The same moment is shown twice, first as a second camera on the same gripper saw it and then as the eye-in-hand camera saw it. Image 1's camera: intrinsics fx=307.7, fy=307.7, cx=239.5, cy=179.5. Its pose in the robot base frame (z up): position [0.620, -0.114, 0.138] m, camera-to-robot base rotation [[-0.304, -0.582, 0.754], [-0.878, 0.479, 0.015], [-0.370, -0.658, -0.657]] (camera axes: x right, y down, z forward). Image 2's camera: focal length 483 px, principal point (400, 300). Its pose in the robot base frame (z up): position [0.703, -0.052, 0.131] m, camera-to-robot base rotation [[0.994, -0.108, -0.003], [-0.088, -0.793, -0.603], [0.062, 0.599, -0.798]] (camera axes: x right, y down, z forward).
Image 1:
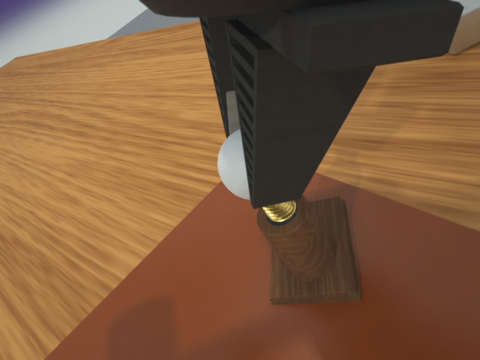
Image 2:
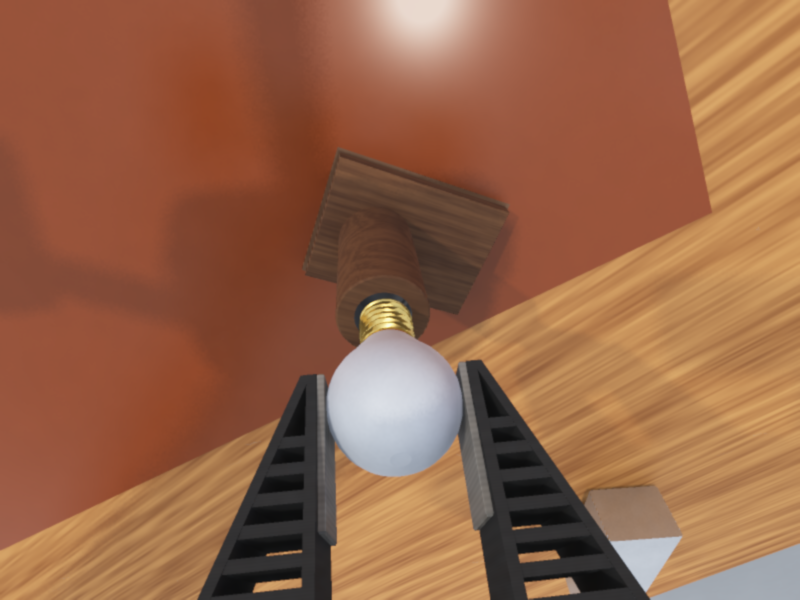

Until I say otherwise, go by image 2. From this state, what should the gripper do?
It's lined up and straight, so slide it straight in.
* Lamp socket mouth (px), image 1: (281, 211)
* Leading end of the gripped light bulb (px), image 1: (281, 210)
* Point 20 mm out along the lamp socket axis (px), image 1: (261, 178)
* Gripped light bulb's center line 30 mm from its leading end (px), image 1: (250, 156)
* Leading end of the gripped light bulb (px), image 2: (385, 319)
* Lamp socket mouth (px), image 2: (383, 317)
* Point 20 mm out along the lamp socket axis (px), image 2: (389, 376)
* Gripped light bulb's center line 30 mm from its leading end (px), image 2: (396, 418)
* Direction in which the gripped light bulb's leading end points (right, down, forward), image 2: [-0.09, -0.55, 0.83]
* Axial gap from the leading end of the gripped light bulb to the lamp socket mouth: 0.000 m
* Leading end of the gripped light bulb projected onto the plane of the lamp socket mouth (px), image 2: (385, 318)
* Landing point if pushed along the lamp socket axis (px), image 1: (282, 210)
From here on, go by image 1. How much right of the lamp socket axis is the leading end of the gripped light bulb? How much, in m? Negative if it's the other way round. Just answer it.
0.000
